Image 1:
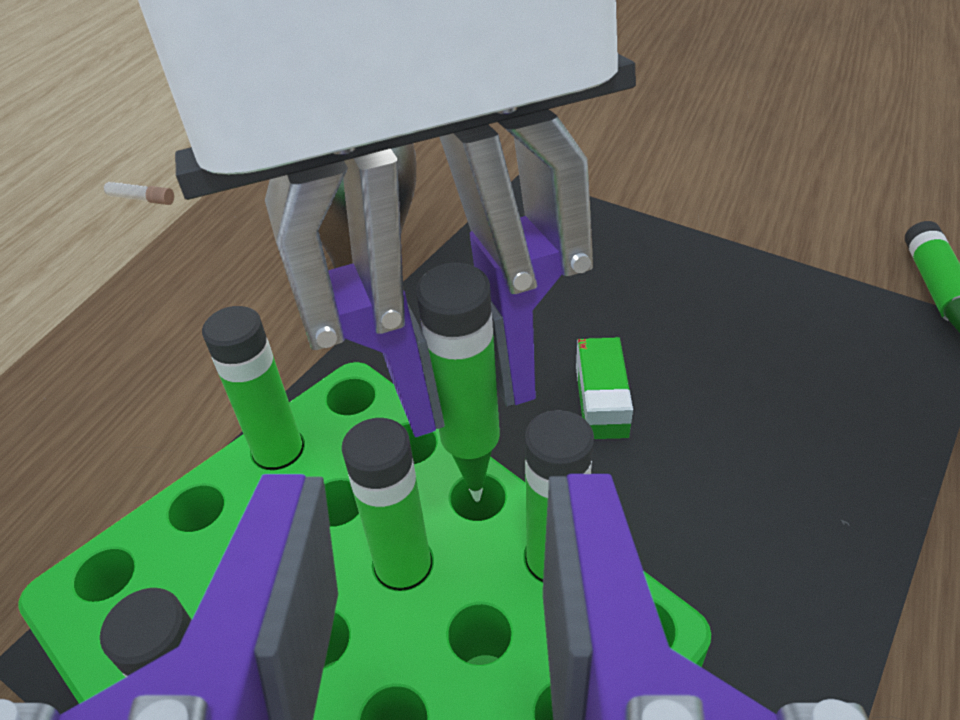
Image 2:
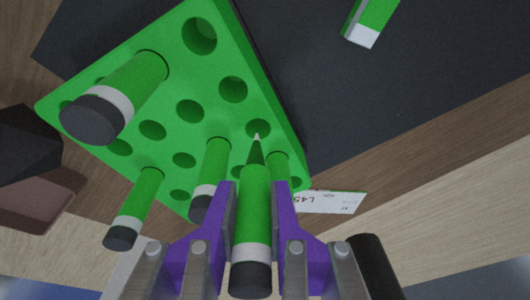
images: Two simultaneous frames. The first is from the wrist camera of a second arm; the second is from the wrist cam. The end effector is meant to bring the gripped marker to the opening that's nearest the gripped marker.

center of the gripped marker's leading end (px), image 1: (477, 499)
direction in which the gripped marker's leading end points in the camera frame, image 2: [0.00, -0.70, 0.72]
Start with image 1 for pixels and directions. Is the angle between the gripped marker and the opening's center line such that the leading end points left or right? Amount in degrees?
1 degree right
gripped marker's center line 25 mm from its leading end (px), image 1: (472, 455)
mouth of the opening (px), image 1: (477, 496)
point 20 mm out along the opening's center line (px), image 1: (474, 459)
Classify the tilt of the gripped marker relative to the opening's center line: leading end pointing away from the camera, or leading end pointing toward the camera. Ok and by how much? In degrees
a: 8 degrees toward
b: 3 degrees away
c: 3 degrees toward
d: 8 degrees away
b
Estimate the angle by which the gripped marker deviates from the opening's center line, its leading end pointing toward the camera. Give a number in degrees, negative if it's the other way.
-3
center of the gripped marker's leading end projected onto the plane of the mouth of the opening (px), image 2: (256, 132)
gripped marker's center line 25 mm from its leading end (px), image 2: (255, 159)
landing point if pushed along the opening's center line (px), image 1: (477, 502)
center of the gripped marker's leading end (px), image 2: (256, 133)
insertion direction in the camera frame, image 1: [0.05, 0.70, 0.72]
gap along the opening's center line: 1.9 mm
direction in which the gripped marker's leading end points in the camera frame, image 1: [0.06, 0.65, 0.76]
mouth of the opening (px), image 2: (258, 129)
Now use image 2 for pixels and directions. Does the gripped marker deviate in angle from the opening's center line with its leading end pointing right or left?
right
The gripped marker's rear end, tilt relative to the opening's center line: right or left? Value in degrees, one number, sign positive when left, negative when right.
+2
